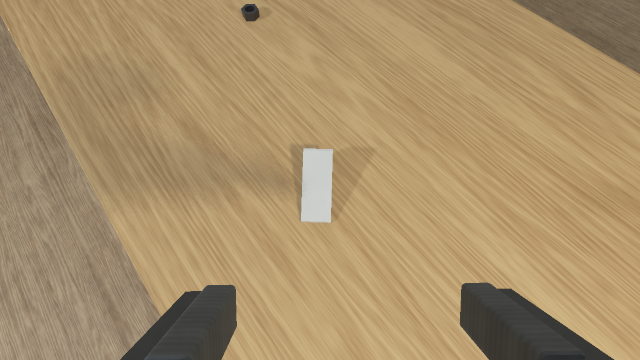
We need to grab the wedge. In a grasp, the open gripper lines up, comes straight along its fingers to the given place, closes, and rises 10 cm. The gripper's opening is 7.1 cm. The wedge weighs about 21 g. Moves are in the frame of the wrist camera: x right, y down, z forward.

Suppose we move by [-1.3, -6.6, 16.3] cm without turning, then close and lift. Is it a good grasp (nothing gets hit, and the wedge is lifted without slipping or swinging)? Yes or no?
Yes

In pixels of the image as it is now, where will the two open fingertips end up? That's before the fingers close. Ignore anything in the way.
[276, 151] and [355, 151]

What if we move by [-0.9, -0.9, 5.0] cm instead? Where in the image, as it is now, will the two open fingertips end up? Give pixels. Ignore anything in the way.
[248, 242] and [391, 241]

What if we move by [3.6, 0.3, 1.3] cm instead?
[346, 298] and [540, 296]

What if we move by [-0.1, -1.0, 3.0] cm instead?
[256, 251] and [422, 250]

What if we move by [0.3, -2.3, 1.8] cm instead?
[258, 224] and [444, 223]

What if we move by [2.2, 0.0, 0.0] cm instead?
[305, 306] and [527, 304]

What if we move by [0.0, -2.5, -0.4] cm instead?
[233, 229] and [465, 228]
